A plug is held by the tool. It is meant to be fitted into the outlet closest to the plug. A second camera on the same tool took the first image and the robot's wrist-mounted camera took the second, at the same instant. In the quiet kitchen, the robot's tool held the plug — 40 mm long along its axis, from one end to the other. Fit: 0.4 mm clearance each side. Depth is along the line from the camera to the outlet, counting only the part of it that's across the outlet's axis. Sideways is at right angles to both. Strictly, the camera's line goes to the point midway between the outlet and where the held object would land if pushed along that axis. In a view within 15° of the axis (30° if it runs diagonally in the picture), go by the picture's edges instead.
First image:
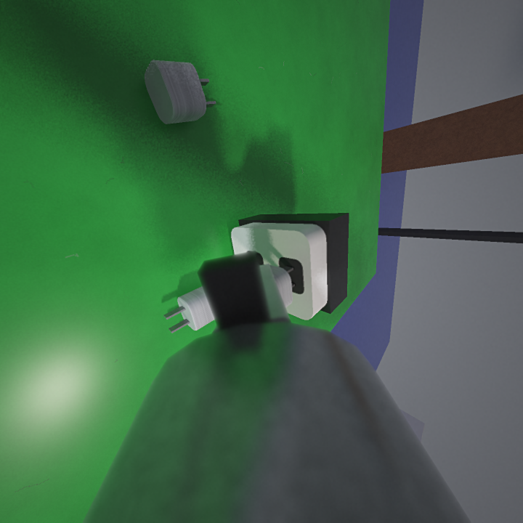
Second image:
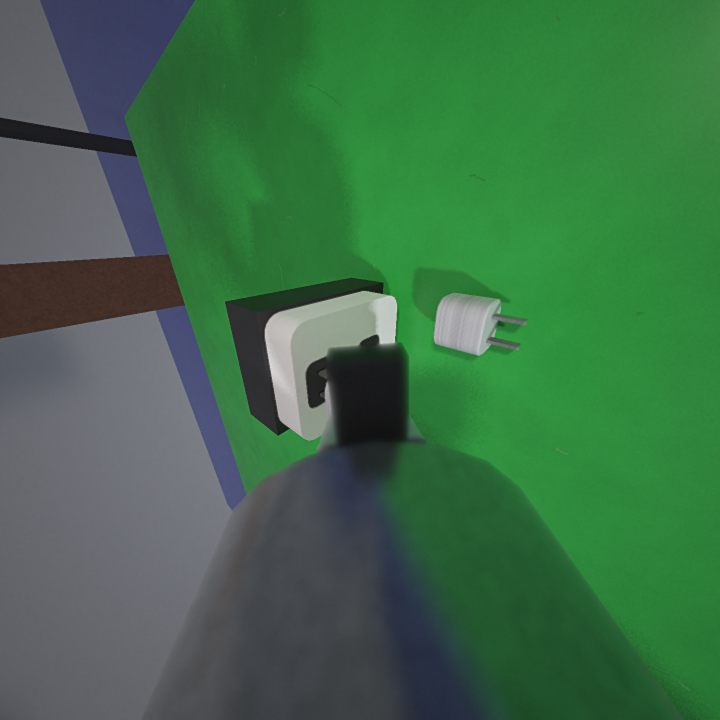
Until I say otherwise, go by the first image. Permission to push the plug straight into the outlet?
Yes. It's lined up and straight, so push it straight in.
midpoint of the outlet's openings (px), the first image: (290, 275)
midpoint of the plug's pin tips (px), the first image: (290, 275)
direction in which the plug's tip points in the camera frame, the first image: [0.71, -0.34, 0.62]
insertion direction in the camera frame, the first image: [0.70, -0.33, 0.63]
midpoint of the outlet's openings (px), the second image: (323, 381)
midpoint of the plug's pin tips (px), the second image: (323, 381)
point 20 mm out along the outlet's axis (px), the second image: (351, 395)
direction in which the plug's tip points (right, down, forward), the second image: [-0.76, -0.29, 0.58]
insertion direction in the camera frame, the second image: [-0.76, -0.29, 0.58]
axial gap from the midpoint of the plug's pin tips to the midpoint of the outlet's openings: 0 mm
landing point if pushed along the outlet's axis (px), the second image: (323, 381)
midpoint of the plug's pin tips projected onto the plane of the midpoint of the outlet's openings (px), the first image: (291, 275)
